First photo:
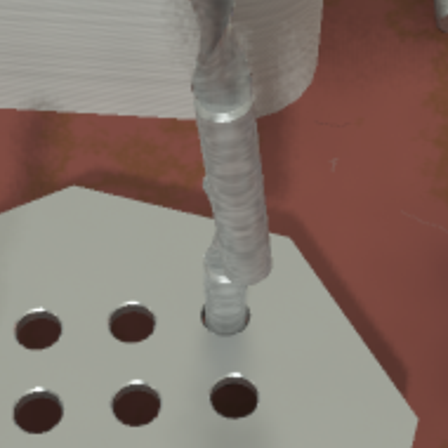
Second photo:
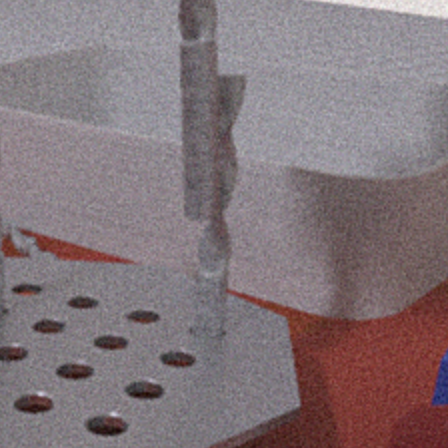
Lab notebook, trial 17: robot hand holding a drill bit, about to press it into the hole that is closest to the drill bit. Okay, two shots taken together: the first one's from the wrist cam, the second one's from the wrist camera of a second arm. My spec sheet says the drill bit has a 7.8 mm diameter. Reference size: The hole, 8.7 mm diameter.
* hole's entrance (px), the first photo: (234, 396)
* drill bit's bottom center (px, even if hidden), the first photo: (247, 268)
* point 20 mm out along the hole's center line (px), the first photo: (235, 335)
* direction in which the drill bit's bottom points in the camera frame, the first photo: [0.13, 0.55, 0.82]
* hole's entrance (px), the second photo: (178, 358)
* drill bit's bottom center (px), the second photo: (202, 217)
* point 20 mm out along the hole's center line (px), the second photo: (183, 278)
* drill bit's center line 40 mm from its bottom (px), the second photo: (197, 24)
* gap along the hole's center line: 33.9 mm
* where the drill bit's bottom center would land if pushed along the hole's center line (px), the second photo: (191, 355)
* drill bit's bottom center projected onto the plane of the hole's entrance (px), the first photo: (244, 380)
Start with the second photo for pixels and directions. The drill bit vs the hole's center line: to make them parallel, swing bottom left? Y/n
yes
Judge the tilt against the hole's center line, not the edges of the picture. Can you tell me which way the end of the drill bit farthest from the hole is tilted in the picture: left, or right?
Left
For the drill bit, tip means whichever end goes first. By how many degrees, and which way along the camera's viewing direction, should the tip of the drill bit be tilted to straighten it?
3° away from the camera
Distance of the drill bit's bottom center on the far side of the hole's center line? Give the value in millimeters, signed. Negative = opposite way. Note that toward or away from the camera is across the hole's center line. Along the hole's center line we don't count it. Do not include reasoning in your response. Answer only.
+2.1
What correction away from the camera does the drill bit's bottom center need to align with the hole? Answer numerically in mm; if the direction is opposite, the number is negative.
-2.1
